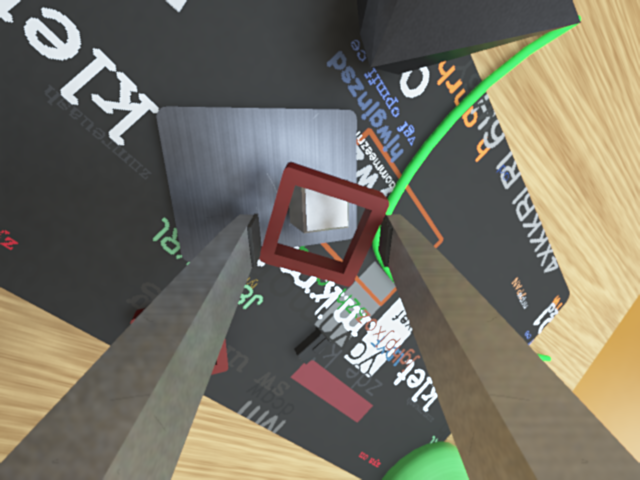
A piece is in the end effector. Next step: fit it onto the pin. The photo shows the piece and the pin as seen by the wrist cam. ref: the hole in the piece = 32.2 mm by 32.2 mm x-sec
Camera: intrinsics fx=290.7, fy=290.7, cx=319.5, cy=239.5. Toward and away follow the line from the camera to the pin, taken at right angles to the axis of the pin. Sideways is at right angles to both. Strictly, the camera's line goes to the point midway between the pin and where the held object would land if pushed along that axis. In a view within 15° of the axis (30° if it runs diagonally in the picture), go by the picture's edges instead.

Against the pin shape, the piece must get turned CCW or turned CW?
CCW
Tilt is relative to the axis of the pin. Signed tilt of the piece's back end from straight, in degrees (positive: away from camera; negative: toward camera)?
-14°
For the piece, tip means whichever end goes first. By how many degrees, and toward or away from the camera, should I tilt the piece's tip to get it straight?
14 degrees, toward the camera.
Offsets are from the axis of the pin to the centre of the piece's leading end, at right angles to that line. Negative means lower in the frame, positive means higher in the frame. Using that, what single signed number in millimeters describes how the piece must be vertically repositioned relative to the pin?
+8 mm
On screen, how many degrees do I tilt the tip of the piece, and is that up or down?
19°, down
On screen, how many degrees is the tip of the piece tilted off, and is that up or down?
19°, up
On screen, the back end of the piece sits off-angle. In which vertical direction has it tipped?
Down
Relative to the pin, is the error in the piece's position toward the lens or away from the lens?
Toward the lens
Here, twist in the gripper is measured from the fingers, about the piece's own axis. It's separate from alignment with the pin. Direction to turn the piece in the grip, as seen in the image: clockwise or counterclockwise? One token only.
counterclockwise
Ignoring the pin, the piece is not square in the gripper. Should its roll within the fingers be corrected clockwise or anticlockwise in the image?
Anticlockwise
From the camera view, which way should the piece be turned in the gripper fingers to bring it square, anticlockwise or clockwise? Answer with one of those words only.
anticlockwise
